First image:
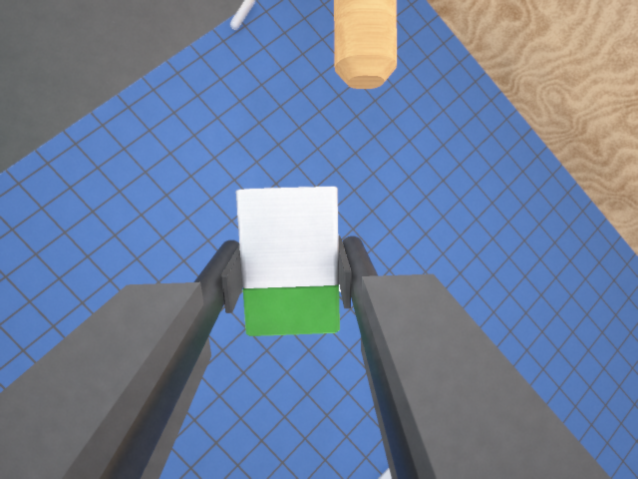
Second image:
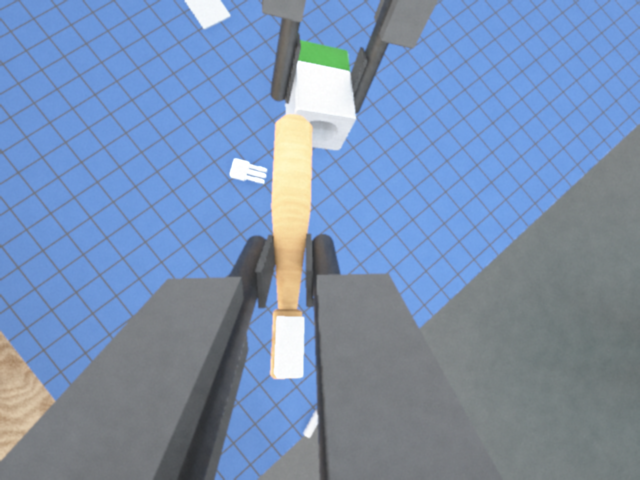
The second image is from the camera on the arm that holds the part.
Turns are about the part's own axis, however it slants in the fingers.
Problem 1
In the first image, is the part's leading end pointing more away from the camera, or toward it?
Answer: toward

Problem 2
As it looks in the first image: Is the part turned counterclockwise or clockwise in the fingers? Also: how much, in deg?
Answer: counterclockwise, 13°
